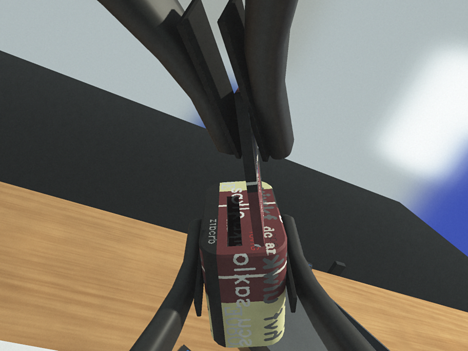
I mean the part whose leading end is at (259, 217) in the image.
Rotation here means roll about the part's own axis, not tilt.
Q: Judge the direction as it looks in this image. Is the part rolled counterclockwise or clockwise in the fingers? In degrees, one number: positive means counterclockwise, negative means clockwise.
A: 19

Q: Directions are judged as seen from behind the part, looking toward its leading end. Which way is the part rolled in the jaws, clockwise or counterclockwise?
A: Counterclockwise

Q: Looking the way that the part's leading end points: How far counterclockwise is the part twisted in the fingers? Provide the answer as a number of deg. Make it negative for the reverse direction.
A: 19

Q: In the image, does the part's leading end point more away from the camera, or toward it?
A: Away

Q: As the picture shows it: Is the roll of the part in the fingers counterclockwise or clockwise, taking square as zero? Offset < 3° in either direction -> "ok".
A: Counterclockwise
